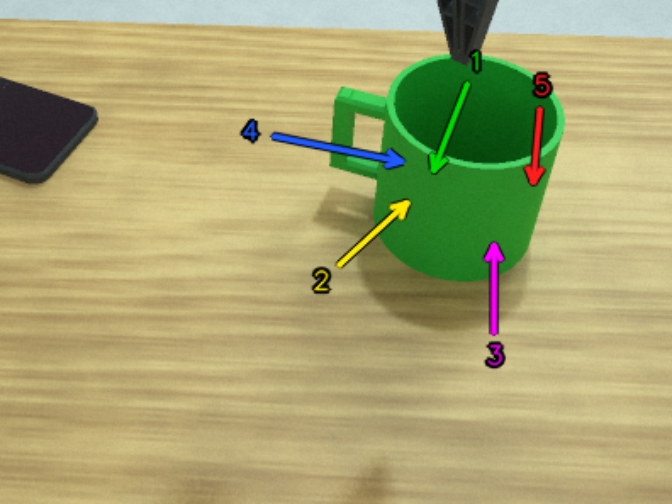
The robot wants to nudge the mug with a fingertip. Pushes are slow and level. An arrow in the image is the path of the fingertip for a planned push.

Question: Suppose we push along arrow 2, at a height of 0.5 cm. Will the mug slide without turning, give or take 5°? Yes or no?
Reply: No
